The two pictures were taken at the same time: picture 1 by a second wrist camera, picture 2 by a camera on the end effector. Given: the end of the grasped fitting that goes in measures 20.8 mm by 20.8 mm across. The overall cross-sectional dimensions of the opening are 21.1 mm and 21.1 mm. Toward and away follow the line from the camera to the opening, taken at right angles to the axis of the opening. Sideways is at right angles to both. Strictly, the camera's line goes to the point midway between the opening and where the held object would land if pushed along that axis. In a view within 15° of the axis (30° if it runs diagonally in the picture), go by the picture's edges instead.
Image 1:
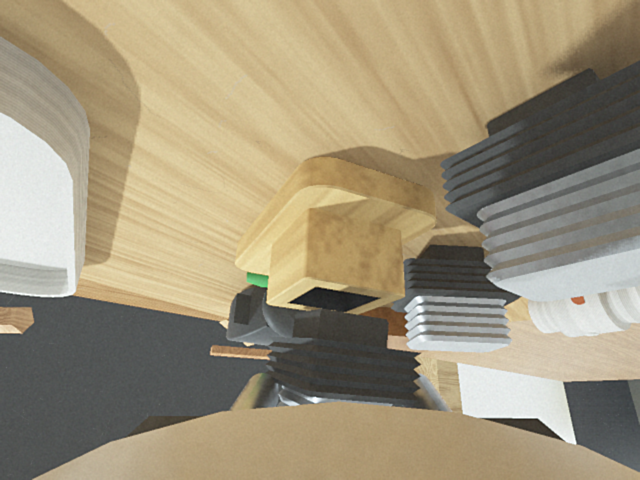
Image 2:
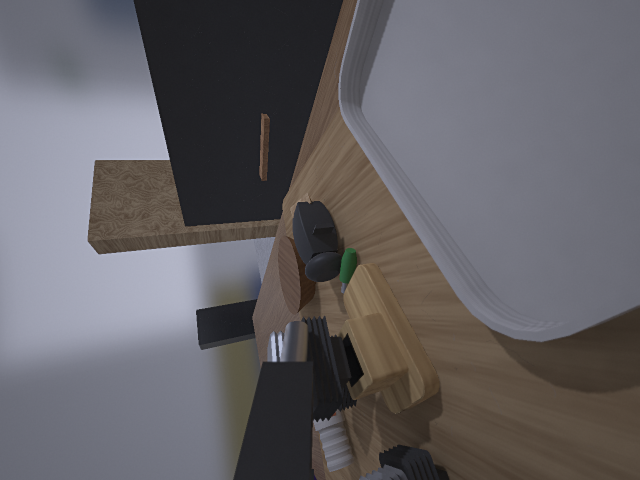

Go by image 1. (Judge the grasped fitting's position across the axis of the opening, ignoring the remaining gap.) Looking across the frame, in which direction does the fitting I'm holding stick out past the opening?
To the right.

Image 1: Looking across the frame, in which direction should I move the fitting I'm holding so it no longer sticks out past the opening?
To the left.

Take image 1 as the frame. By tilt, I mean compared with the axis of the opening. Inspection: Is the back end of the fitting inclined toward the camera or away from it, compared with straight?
The back end is inclined 8° away from the camera.

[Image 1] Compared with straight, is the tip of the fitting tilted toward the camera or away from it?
The tip is tilted 8° toward the camera.

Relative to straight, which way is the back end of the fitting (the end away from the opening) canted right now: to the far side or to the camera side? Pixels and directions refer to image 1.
Far side

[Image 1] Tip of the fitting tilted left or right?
Right

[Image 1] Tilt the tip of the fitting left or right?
Left
